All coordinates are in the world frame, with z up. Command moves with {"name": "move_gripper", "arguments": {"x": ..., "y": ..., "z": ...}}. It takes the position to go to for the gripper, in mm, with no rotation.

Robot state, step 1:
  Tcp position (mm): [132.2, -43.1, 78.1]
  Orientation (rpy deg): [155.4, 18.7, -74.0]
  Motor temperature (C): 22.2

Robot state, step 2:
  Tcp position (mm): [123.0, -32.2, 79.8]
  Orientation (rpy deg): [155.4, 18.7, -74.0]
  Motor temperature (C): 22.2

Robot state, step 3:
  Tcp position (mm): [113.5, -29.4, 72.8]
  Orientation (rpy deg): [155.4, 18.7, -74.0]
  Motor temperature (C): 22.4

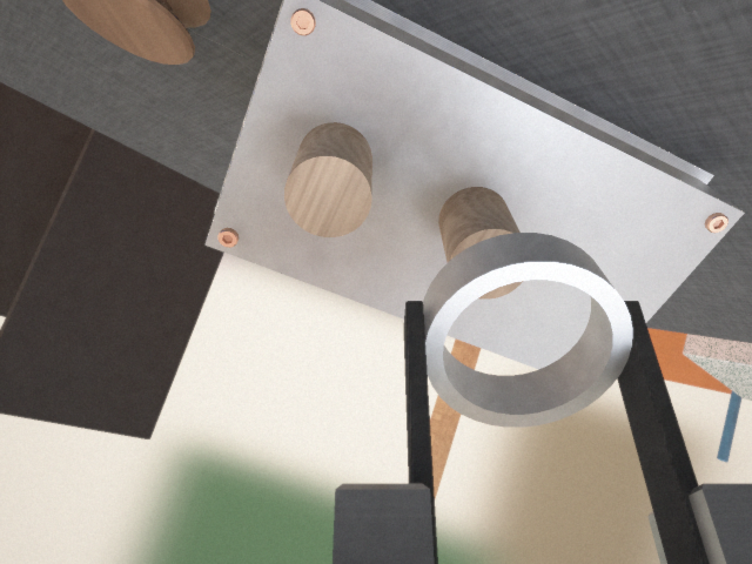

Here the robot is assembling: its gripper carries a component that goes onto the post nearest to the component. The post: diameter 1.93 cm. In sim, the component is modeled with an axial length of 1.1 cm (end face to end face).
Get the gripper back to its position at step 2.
{"name": "move_gripper", "arguments": {"x": 123.0, "y": -32.2, "z": 79.8}}

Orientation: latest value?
[155.4, 18.7, -74.0]
